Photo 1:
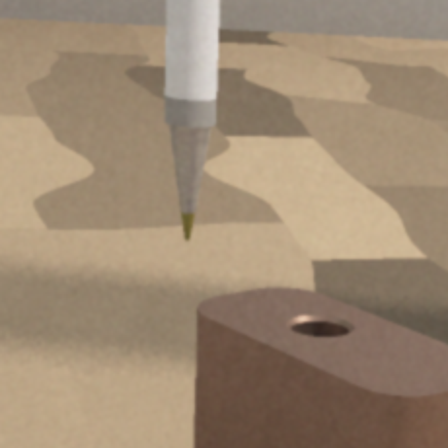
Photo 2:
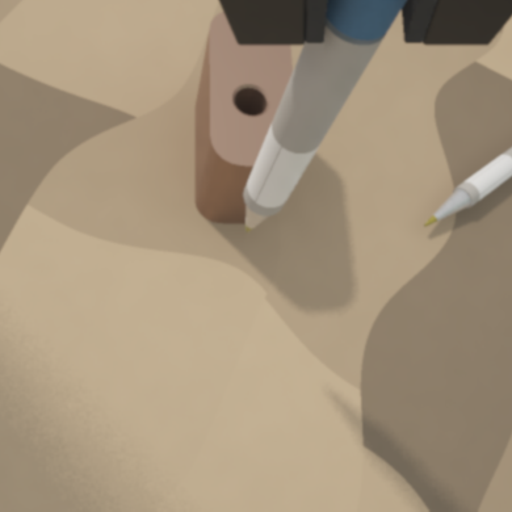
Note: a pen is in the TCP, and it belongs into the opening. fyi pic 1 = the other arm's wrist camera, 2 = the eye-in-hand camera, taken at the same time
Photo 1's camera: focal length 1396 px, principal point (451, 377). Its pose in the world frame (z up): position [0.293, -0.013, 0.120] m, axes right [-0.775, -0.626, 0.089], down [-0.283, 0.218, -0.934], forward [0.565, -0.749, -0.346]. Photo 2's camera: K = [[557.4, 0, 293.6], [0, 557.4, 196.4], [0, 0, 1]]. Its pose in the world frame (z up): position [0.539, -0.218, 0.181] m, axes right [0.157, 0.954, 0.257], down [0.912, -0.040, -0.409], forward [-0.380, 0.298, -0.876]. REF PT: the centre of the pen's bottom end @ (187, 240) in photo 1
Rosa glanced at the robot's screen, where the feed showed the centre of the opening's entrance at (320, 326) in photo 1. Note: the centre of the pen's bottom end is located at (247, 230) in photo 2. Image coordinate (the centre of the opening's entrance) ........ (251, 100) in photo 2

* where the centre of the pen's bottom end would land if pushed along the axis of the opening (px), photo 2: (244, 235)
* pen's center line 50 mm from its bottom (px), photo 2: (294, 135)
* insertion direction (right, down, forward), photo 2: [-0.26, 0.41, 0.88]
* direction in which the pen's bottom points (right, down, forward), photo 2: [-0.24, 0.39, 0.89]
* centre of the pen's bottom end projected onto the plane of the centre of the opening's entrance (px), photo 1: (186, 260)
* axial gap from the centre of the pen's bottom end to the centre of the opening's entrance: 4.0 mm

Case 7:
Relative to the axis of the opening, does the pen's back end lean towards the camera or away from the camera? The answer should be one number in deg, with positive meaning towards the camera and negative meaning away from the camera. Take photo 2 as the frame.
+1
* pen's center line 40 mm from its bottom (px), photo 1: (192, 25)

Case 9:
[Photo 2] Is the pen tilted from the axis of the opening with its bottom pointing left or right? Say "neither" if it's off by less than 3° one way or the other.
neither

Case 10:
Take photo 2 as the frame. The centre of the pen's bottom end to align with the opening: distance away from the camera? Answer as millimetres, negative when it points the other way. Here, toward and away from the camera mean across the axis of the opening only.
+41.5

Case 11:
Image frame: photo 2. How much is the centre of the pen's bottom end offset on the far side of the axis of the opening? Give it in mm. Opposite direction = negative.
-41.5
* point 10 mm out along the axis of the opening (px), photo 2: (258, 80)
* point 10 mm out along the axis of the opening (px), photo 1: (323, 269)
